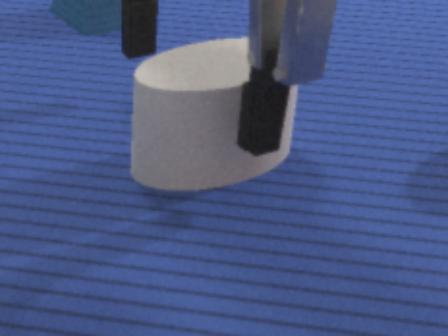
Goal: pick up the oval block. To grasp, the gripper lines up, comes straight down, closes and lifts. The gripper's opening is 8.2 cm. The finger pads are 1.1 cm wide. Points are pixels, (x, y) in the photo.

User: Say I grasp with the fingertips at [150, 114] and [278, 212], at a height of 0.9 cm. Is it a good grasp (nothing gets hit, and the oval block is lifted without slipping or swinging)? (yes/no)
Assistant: yes
